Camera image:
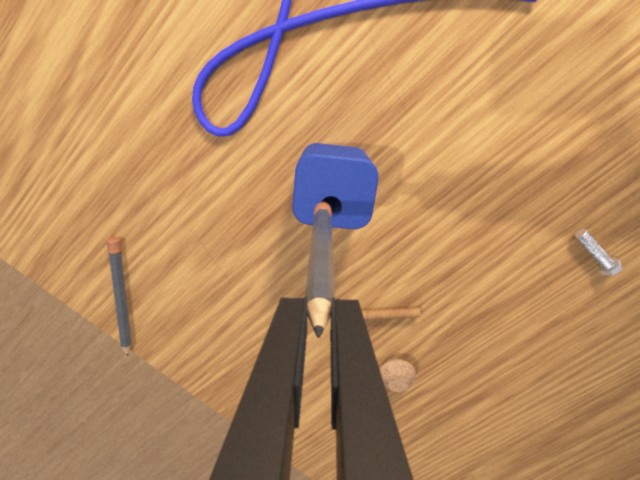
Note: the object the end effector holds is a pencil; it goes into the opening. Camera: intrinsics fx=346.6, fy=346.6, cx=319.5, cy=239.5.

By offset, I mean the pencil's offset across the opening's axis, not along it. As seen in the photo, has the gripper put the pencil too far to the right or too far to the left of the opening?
It has put it too far to the left.
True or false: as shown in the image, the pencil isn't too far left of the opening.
False
